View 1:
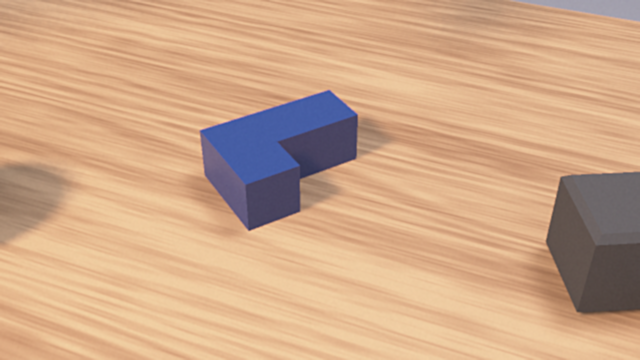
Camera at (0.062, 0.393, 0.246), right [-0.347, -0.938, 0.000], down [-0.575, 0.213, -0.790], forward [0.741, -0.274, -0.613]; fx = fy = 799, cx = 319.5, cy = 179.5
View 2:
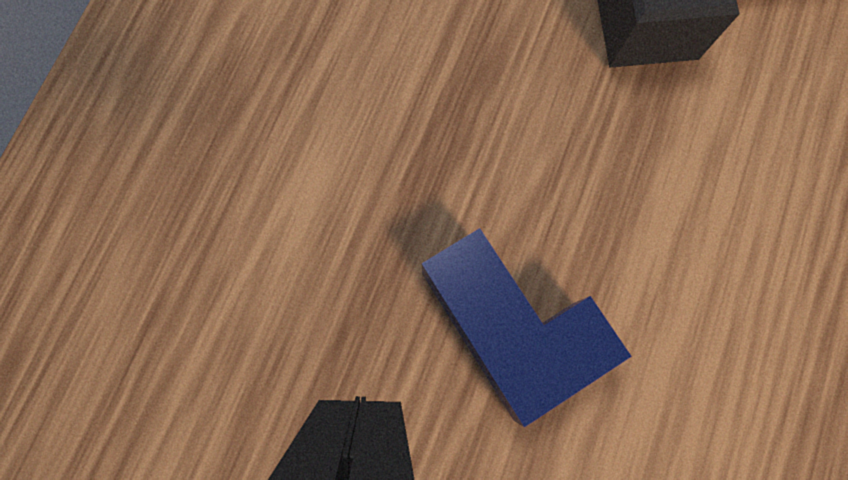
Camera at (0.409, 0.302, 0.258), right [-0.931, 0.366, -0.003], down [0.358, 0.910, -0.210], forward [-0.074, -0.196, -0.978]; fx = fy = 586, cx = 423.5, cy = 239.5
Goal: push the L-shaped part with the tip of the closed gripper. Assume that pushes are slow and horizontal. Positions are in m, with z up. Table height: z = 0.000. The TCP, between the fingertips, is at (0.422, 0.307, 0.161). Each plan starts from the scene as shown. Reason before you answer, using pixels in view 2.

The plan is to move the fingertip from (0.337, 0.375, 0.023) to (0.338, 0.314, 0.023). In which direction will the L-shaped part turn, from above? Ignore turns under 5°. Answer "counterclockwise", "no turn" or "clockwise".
Center of mass: (515, 330)
Path: (673, 479) to (602, 328)
Looking along the push, its line passes 0.030 m right of the center of mass.
Pushing on the right turns it counterclockwise.
Answer: counterclockwise

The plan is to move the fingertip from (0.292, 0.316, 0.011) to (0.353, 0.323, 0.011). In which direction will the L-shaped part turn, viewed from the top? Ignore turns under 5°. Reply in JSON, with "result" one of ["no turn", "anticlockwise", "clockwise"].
Center of mass: (515, 330)
Path: (695, 294) to (570, 363)
Looking along the push, its line passes 0.023 m left of the center of mass.
Pushing on the left turns it clockwise.
Answer: {"result": "clockwise"}
